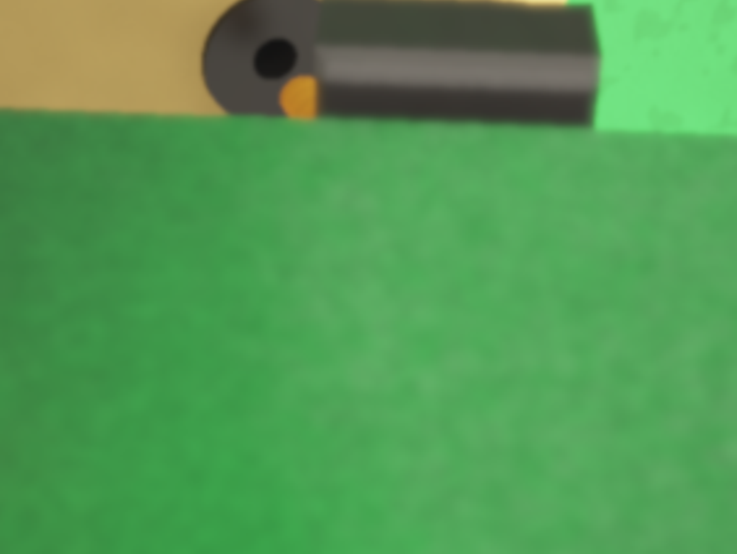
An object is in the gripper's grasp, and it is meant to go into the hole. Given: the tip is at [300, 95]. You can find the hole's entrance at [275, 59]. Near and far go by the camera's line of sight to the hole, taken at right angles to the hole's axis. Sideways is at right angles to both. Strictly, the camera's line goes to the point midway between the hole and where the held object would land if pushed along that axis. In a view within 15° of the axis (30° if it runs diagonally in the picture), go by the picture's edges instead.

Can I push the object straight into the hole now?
Yes. It's lined up and straight, so push it straight in.
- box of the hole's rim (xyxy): [252, 37, 297, 80]
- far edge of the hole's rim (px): [287, 74]
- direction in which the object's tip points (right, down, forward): [-0.42, -0.51, 0.75]
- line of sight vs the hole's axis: 34°
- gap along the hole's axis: 9 mm
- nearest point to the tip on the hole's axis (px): [302, 95]
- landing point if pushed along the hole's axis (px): [273, 59]
